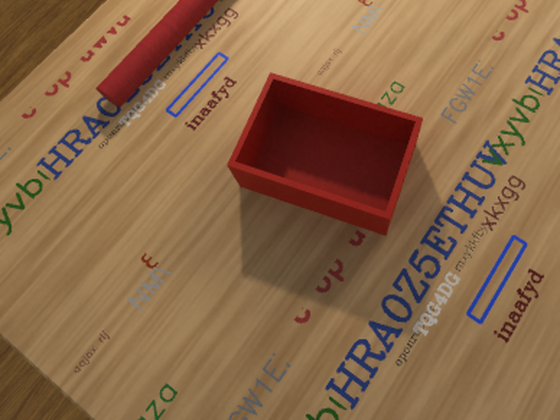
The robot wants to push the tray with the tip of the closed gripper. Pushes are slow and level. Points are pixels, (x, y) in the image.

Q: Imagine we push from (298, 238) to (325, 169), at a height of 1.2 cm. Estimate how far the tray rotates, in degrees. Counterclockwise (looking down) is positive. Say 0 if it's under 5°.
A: 0
